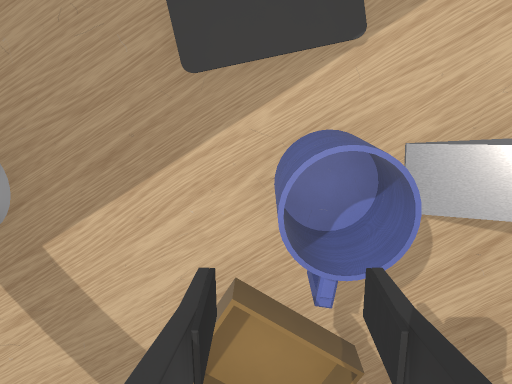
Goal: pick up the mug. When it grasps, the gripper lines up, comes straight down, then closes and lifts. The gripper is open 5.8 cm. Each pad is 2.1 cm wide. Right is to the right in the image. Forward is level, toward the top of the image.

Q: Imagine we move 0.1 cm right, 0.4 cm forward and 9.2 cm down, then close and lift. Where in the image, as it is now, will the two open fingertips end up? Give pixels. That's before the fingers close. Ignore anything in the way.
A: (234, 211) and (329, 211)

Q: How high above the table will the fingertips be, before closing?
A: 7.9 cm

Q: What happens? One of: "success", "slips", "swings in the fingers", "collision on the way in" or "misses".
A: success
